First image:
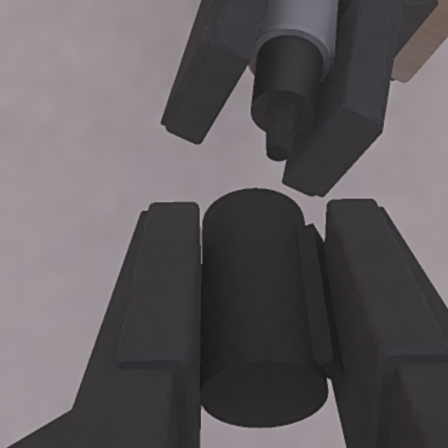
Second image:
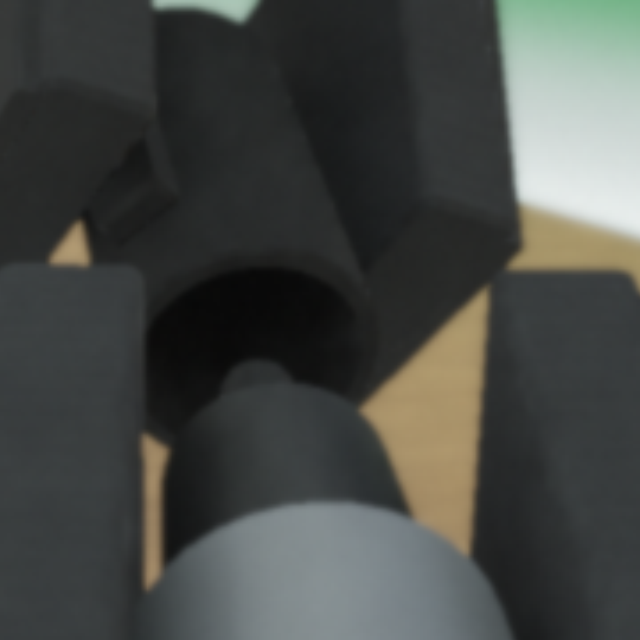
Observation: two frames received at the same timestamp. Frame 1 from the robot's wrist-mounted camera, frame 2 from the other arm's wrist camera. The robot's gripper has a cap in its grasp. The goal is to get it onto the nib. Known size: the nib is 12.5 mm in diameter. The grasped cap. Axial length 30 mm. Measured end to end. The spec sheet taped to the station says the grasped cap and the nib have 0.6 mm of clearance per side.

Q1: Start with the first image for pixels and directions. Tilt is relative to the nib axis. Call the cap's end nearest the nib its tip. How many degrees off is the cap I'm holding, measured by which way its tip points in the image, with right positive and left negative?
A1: -9°
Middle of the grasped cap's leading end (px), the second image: [249, 361]
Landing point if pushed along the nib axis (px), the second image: [270, 465]
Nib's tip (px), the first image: [277, 153]
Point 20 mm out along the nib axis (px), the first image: [264, 255]
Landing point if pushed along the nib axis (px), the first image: [261, 167]
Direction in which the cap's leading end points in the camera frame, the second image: [0.18, 0.54, -0.82]
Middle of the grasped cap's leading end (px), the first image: [253, 223]
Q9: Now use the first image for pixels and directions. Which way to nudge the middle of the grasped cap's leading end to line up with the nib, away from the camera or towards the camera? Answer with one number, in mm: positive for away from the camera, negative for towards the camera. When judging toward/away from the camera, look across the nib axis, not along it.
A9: -3.9
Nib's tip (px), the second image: [257, 391]
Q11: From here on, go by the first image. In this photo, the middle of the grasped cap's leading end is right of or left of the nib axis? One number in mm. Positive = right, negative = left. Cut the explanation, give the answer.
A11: -2.3
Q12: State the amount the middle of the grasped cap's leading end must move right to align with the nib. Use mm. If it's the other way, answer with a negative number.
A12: 2.3
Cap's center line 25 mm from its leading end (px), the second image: [181, 138]
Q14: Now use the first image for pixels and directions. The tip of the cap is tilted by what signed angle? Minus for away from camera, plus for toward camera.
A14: -8°
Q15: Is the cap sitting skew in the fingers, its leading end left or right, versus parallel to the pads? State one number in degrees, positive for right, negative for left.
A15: 0
